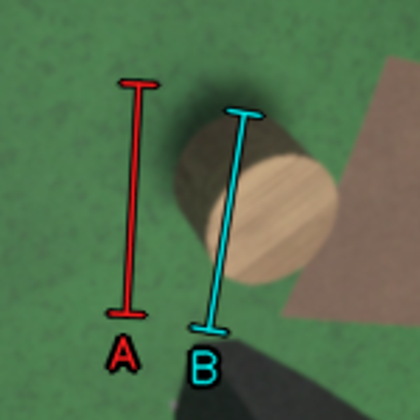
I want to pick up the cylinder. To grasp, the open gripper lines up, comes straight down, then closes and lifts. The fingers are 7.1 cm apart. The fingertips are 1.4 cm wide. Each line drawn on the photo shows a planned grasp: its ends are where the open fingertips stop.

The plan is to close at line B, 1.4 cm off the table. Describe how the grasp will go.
It's held firmly, and lifts cleanly.
